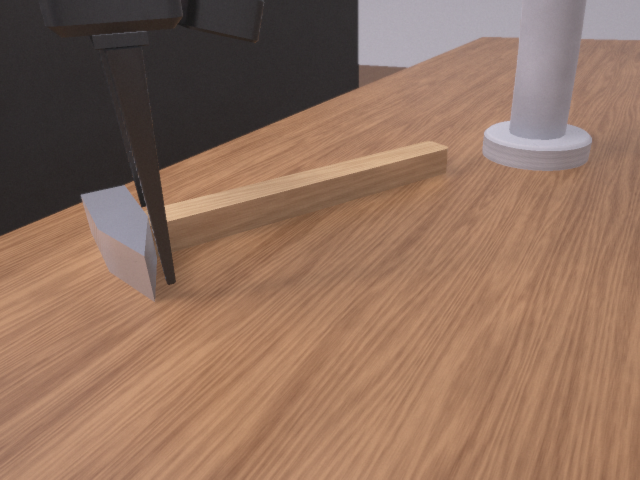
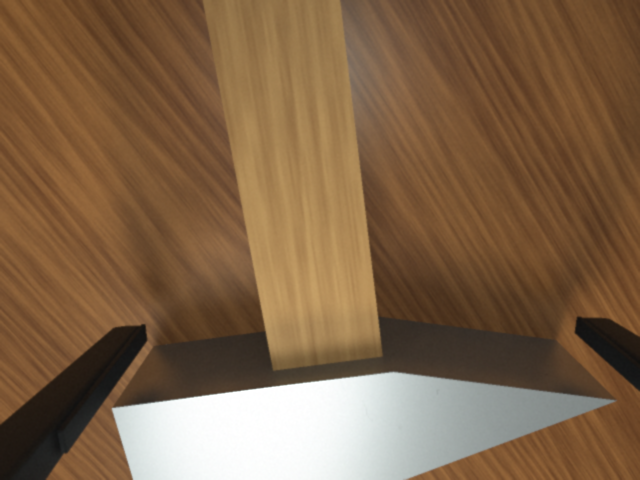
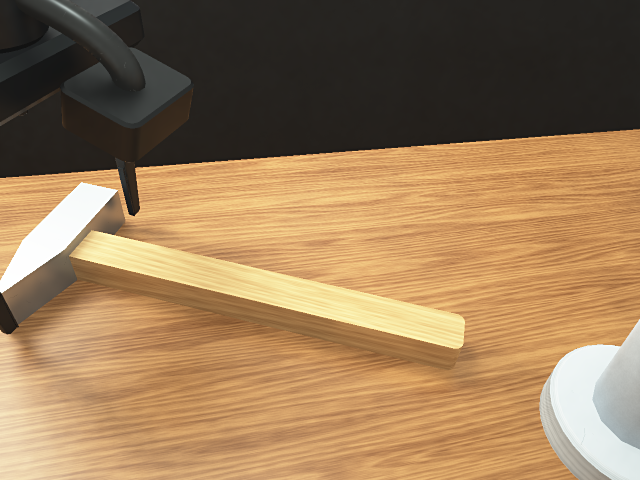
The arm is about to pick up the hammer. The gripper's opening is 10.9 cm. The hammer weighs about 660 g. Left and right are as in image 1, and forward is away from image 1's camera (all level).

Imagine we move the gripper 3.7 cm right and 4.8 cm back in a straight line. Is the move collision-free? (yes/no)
no
